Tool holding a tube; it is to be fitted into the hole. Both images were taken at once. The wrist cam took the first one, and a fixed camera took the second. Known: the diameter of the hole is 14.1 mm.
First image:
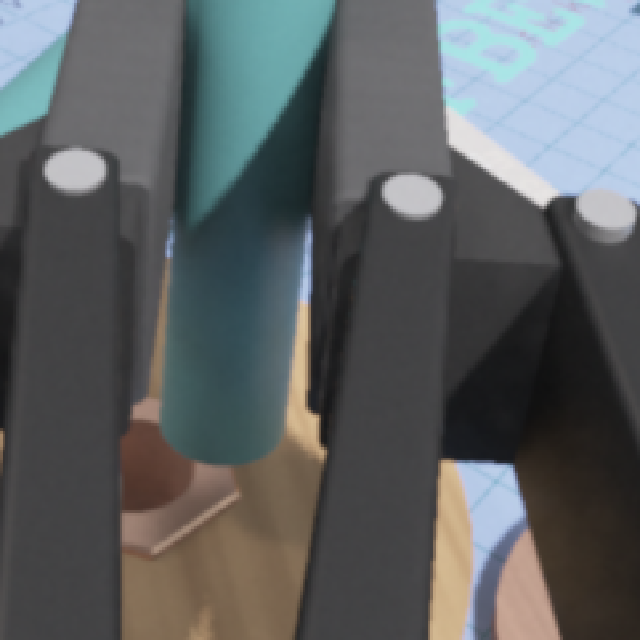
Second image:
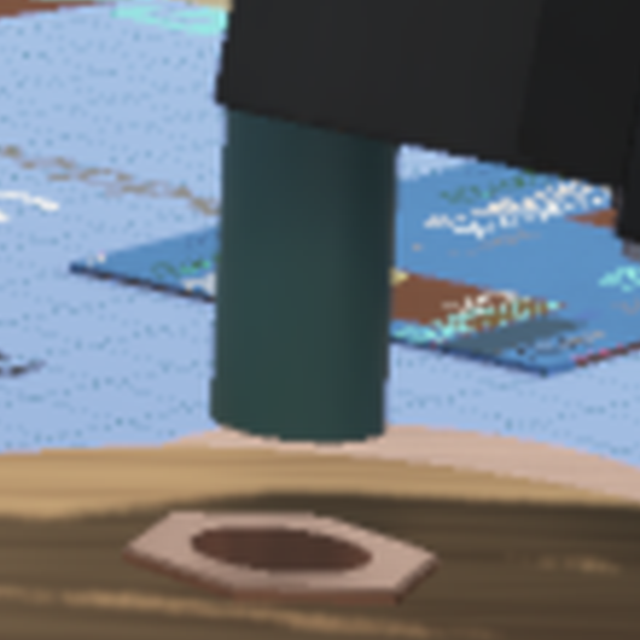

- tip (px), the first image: (223, 419)
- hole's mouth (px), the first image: (132, 464)
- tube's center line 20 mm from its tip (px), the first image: (236, 272)
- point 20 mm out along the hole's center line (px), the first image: (140, 323)
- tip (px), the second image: (297, 421)
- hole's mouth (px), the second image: (280, 549)
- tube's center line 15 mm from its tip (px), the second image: (306, 235)
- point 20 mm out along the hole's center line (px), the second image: (293, 297)
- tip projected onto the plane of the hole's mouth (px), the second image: (292, 520)
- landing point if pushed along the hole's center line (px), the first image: (218, 473)
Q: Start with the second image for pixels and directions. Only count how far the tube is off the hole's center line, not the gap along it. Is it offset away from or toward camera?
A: Away
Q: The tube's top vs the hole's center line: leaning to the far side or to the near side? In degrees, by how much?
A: 0.0°
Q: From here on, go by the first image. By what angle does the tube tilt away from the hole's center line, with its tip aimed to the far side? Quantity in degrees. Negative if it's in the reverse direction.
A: 0.0
